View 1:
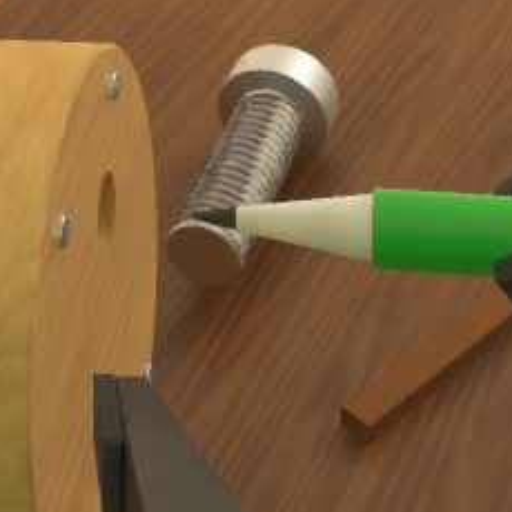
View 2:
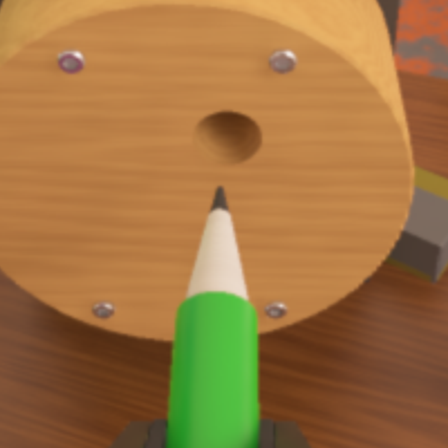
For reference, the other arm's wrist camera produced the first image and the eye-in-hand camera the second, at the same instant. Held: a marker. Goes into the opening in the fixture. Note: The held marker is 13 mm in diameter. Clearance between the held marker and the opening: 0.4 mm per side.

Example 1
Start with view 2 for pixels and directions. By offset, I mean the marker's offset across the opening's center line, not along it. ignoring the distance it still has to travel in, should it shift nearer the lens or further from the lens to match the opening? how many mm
further from the lens, 1 mm
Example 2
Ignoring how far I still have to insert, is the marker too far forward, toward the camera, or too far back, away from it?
It's too far forward.
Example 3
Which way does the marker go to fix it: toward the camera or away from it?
Away from the camera, 1 mm.
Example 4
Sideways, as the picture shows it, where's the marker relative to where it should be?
Too far left
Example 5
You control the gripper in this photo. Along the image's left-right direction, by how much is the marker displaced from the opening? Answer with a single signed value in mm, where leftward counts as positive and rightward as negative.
+1 mm
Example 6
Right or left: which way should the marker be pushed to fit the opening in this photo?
It should be pushed to the right.
